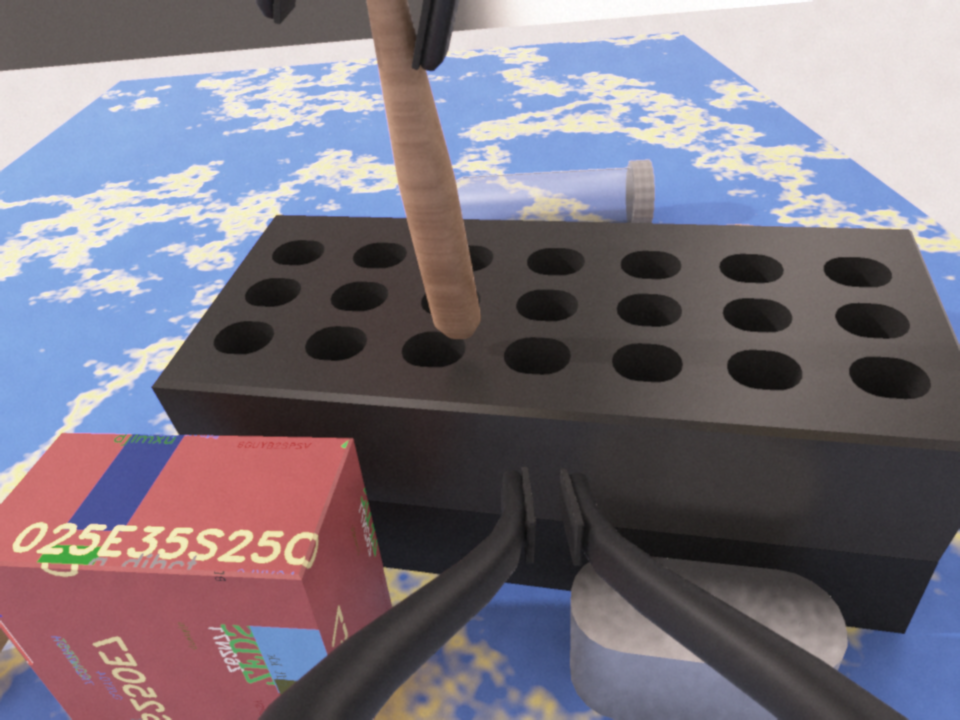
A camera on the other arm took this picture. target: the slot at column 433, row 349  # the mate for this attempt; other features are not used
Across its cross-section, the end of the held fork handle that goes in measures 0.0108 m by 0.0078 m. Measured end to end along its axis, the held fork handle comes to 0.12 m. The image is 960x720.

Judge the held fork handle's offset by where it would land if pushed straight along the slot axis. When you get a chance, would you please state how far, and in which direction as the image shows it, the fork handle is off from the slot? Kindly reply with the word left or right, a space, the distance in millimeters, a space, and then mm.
right 6.7 mm
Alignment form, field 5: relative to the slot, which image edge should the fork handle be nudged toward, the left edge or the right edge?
Left edge
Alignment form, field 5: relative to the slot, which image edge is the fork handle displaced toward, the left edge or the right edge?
Right edge
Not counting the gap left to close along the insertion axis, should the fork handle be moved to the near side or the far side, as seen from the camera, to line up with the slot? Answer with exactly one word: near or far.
far
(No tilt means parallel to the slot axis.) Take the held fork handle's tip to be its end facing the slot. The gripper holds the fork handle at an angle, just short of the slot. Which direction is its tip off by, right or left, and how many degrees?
Right, 2.8 degrees
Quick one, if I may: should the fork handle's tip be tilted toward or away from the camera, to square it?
Toward
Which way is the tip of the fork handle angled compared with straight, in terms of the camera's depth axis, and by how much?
Away from the camera, 6.0°
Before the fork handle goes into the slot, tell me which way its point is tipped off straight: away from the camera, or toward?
Away
